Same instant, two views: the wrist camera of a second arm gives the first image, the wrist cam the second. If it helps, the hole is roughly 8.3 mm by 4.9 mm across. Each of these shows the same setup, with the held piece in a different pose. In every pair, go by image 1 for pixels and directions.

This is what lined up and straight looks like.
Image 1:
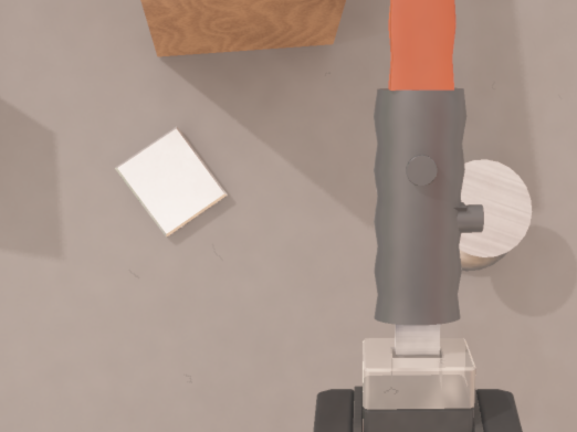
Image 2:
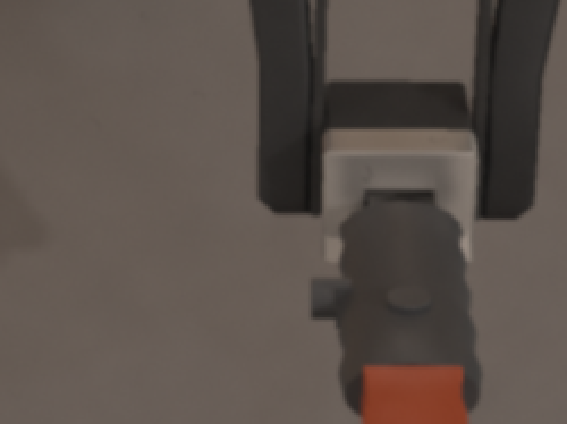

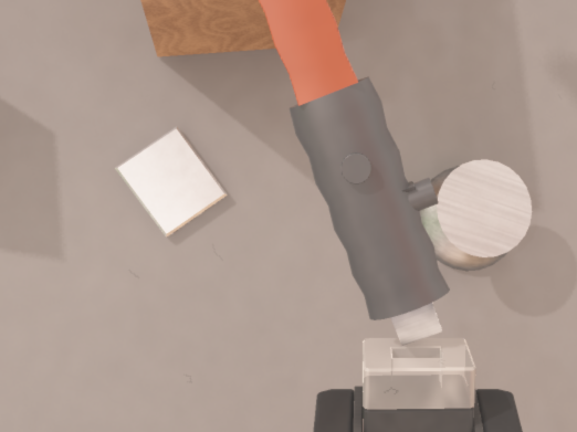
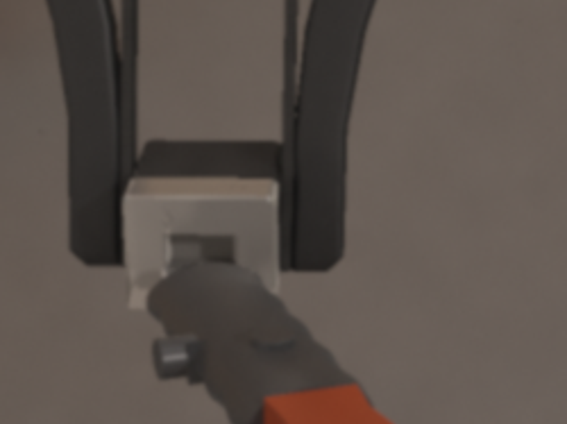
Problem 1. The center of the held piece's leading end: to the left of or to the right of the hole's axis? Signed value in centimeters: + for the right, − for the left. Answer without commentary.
0.07

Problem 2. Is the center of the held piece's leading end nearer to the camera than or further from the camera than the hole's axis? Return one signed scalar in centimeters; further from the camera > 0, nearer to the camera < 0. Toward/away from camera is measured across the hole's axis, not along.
0.23

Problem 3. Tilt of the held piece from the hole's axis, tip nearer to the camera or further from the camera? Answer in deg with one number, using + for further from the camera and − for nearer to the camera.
2

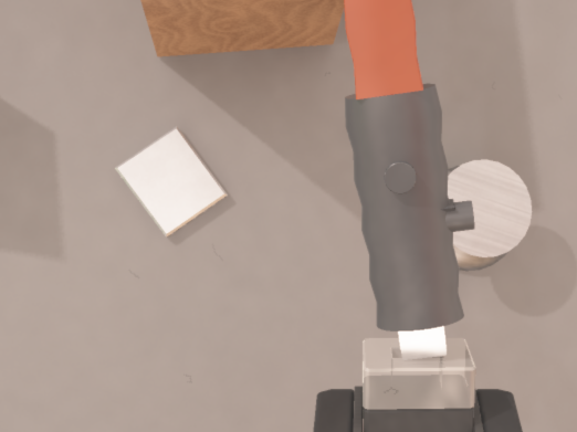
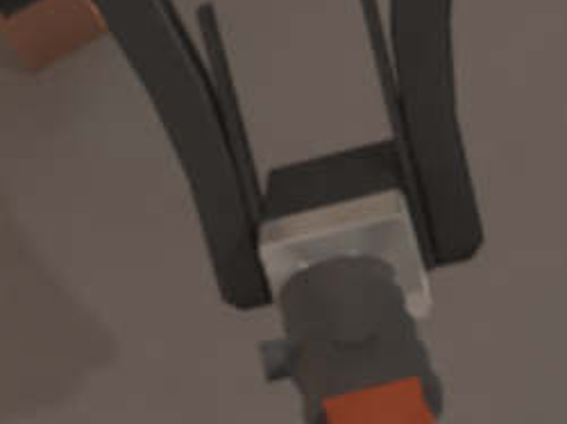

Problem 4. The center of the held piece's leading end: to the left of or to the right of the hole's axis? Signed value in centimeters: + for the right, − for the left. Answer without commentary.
0.13

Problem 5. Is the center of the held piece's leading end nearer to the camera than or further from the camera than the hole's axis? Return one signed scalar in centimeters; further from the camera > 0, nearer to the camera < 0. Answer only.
-0.23

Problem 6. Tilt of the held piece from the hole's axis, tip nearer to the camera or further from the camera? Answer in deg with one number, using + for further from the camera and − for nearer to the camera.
6

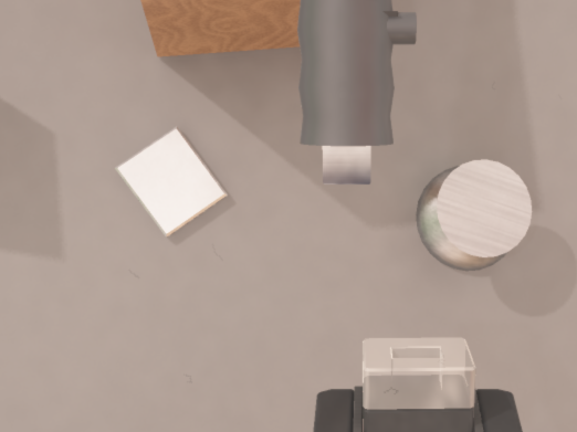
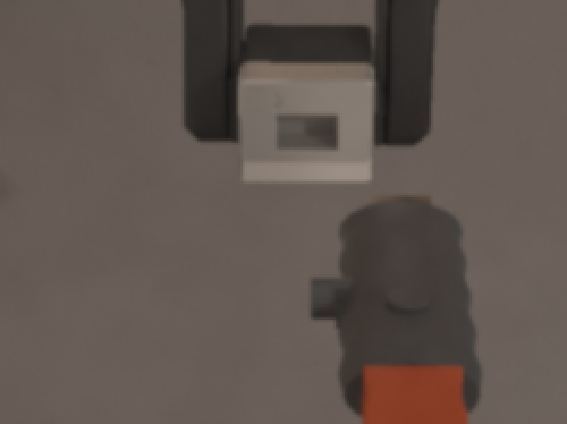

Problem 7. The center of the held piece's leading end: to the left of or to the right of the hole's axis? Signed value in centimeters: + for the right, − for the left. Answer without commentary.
-1.12

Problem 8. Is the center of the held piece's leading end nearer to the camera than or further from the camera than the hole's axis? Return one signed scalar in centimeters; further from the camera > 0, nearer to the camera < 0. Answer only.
-0.22

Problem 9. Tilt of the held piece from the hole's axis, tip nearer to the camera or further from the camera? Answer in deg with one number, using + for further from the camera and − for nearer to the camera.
0
